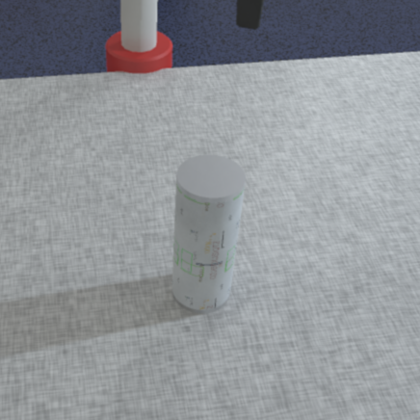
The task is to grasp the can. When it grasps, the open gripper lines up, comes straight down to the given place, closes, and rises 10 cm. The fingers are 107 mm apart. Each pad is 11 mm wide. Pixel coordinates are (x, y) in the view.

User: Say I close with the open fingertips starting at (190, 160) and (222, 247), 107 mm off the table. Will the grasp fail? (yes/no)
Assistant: no
